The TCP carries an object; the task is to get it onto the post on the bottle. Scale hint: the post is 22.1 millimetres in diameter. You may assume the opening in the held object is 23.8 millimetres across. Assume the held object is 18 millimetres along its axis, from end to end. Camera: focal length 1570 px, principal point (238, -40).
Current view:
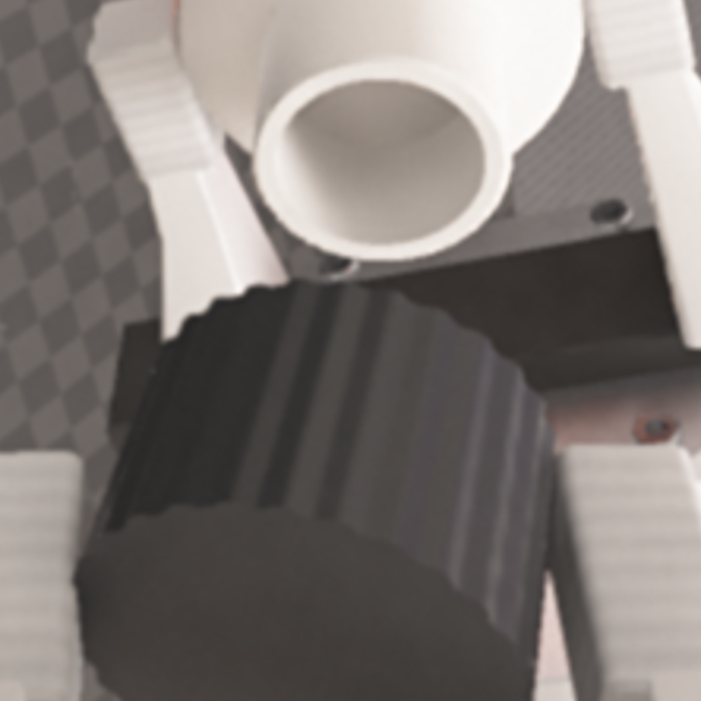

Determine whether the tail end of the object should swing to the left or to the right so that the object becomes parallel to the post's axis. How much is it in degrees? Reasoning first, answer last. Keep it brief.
Leading end at (349, 432)
10 mm back along its center line: (319, 552)
If it were straight, that would be at (348, 552)
The difference has a component of 28.5 px to the left
At about 15.6 px/mm, that's 28.5 / 15.6 = 1.8 mm
Its tail end leans asin(1.8 / 10) = 10° that way, so its leading end points to the right
Answer: 10° right
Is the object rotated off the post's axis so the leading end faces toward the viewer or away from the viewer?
Toward
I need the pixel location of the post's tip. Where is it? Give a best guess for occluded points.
(380, 164)
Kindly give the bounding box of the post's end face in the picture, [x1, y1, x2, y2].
[257, 63, 504, 258]
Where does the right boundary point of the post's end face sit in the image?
(504, 166)
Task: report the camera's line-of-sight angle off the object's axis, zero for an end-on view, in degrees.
50
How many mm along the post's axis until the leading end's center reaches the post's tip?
30.0 mm
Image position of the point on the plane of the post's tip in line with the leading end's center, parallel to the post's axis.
(352, 164)
